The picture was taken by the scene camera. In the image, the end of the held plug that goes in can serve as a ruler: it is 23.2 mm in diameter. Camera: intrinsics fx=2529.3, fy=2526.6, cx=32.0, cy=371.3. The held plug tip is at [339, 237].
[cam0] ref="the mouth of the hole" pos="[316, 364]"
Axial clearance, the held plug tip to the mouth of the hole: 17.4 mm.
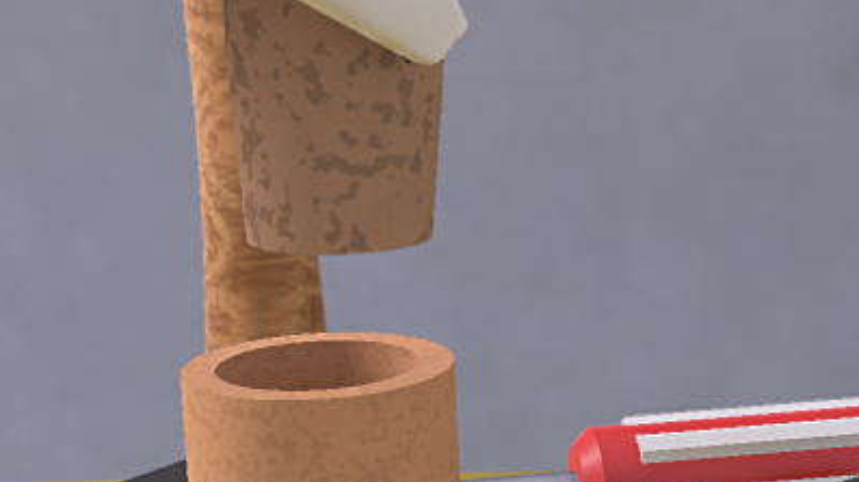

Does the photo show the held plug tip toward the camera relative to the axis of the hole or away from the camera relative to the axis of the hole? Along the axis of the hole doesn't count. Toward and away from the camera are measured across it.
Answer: toward
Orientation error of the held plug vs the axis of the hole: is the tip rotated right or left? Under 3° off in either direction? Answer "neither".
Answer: neither
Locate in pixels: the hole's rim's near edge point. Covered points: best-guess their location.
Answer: [317, 390]
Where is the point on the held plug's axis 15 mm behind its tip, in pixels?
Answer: [336, 101]
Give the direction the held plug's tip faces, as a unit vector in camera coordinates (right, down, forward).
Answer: [0.05, 0.97, 0.23]
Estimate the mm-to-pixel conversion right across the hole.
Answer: 8.6
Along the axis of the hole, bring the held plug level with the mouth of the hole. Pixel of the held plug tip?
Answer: [348, 390]
